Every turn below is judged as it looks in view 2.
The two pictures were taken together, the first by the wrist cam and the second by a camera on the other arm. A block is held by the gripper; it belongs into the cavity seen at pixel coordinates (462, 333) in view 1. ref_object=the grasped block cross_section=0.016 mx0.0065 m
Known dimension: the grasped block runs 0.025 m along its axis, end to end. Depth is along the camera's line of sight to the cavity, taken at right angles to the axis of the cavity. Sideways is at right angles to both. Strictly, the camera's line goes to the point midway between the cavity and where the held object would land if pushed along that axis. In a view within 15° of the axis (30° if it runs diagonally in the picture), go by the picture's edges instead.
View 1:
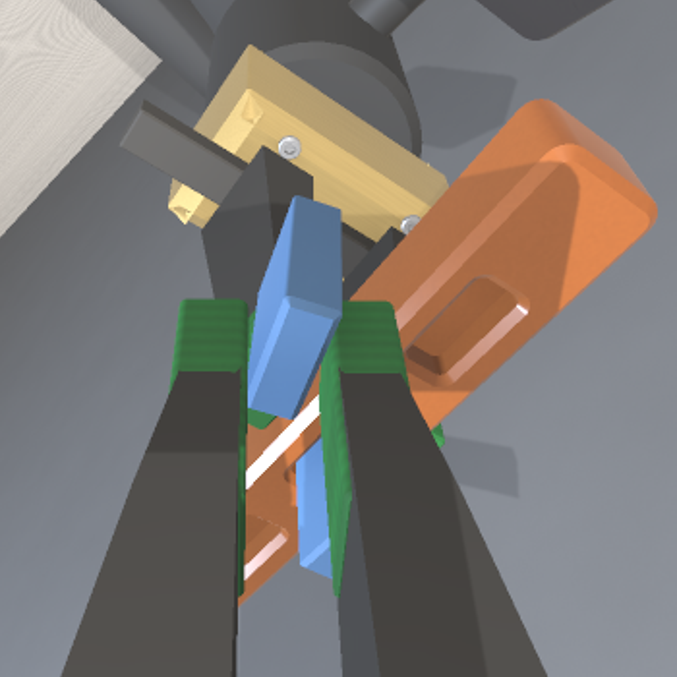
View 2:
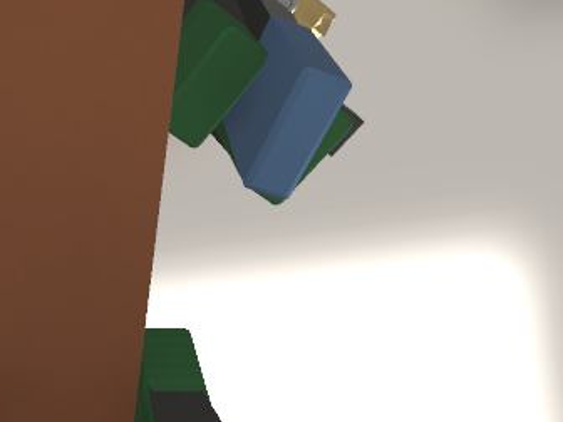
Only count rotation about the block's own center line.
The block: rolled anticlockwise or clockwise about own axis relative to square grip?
Anticlockwise

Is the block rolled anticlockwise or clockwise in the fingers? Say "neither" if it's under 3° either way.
Anticlockwise
